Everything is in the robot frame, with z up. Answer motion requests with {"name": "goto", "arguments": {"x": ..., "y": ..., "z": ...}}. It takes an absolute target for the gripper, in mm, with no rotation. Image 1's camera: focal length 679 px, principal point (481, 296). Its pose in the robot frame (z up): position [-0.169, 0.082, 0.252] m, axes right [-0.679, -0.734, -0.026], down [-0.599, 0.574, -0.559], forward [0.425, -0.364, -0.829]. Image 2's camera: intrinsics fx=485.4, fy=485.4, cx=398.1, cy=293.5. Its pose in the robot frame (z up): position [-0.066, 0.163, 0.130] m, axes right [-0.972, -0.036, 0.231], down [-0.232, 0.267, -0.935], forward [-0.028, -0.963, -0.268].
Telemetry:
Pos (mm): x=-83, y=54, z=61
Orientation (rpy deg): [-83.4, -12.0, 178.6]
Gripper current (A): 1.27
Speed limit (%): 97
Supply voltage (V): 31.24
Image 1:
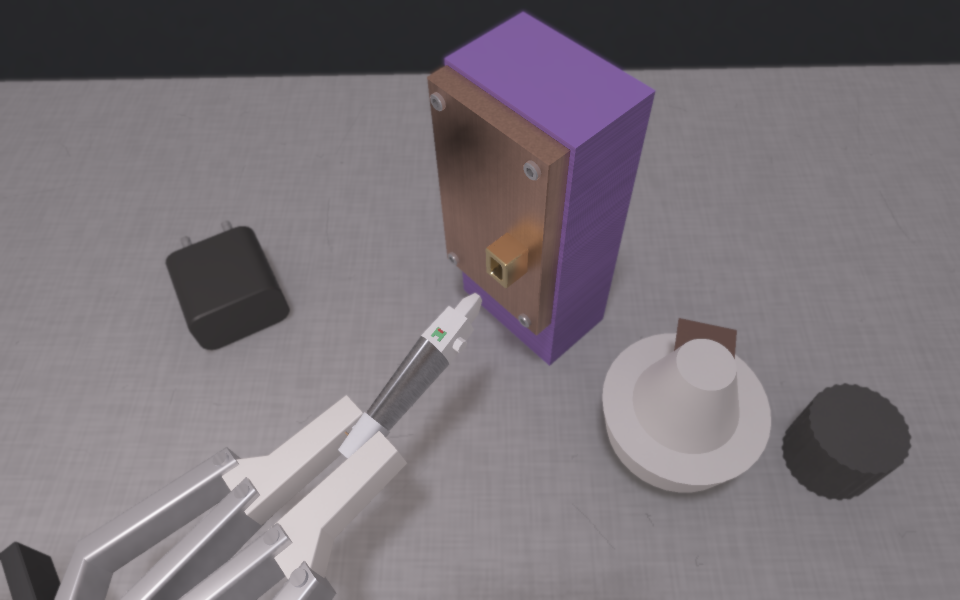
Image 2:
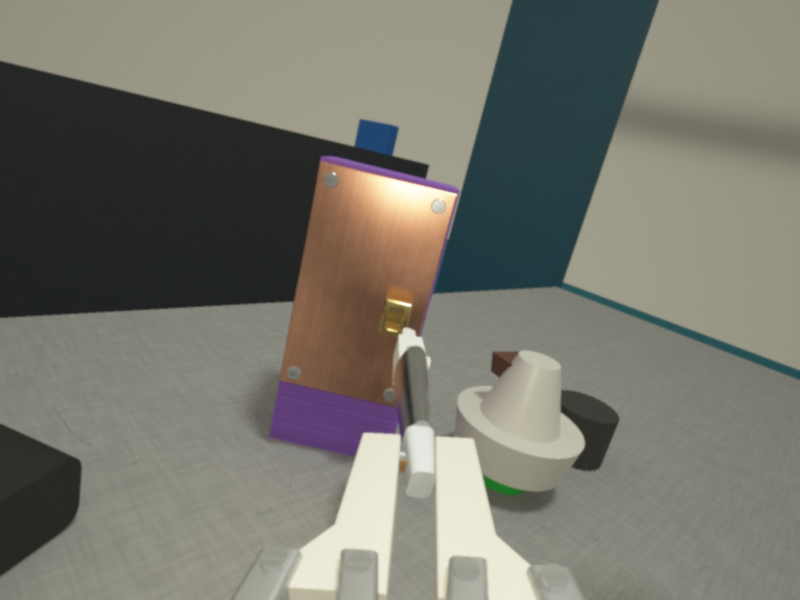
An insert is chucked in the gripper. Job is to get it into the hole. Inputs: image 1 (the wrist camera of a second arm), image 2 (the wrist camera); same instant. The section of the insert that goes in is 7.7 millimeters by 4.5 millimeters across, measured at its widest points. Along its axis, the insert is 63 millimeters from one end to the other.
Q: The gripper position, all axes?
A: x=-83, y=54, z=61
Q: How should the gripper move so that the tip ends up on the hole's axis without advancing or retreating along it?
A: {"name": "goto", "arguments": {"x": -79, "y": 54, "z": 61}}
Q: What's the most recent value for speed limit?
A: 97%
